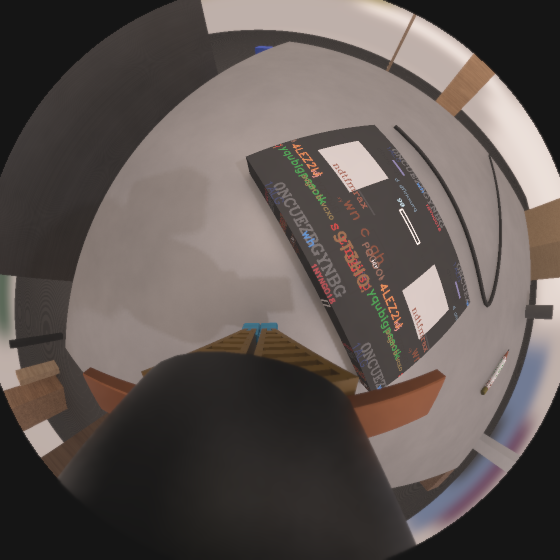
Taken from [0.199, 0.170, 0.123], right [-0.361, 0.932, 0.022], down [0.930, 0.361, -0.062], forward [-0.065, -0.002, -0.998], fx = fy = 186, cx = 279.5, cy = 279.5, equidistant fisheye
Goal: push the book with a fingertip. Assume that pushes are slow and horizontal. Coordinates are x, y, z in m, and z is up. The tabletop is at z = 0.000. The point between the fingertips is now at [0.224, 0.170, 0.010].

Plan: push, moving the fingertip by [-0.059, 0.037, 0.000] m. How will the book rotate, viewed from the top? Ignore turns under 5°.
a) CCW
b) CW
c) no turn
c
